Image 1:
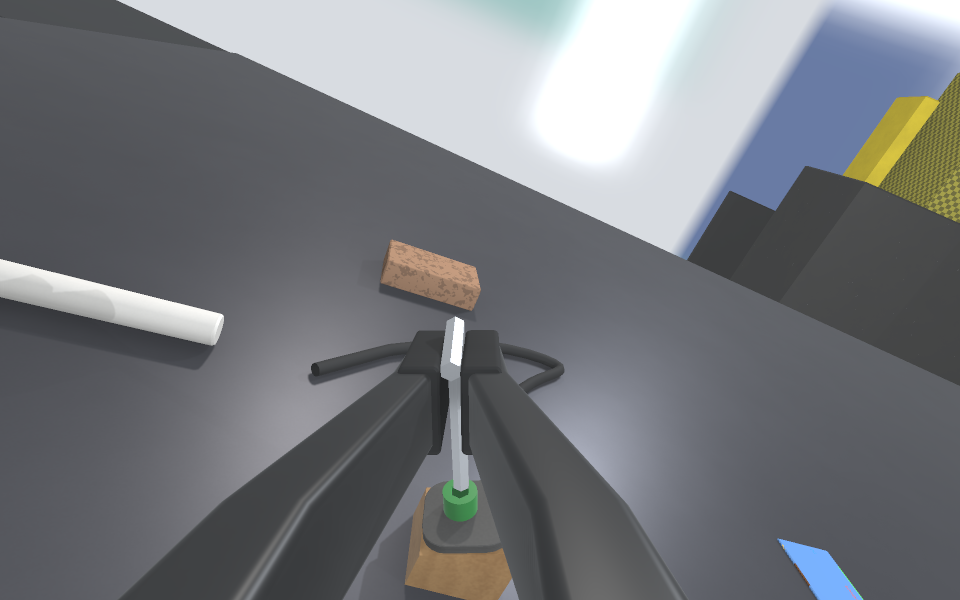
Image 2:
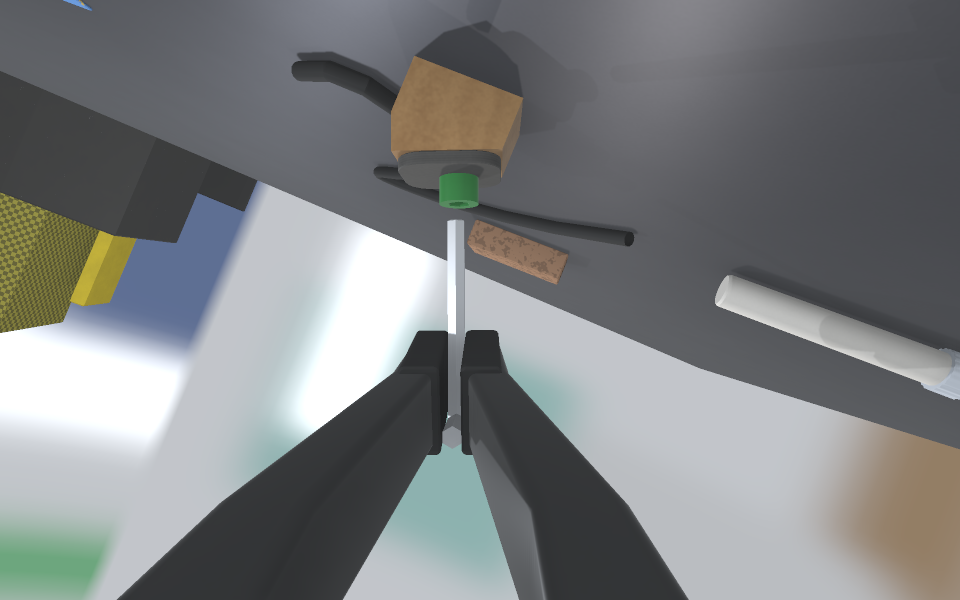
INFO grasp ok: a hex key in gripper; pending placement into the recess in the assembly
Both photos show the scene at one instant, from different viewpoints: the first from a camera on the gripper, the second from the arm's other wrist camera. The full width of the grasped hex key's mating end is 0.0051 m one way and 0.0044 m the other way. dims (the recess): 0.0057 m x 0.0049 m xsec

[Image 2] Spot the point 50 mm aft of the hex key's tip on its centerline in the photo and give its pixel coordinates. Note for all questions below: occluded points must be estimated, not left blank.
[457, 409]
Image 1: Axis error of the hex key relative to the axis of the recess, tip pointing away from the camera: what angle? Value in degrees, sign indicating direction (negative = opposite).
0
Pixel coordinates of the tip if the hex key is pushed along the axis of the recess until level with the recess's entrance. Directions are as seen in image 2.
[455, 201]
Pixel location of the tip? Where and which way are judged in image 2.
[455, 220]
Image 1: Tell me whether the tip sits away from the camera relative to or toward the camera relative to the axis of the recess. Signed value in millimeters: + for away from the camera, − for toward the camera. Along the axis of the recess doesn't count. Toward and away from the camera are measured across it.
-3.0
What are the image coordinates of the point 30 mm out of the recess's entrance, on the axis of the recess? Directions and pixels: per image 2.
[459, 314]
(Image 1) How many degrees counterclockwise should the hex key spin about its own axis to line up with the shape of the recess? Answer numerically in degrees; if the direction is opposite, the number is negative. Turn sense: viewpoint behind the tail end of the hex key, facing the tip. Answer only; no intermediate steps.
1
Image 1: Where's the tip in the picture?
[461, 485]
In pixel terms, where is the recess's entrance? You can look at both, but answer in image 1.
[459, 490]
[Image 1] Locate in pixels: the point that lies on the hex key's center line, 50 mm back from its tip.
[455, 340]
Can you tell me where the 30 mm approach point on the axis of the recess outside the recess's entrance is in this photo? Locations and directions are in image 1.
[456, 411]
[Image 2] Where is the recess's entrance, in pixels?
[459, 204]
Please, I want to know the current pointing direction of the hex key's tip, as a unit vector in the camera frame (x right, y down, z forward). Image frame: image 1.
[0.01, 0.90, 0.44]
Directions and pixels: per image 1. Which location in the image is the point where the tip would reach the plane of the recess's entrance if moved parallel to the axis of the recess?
[461, 498]
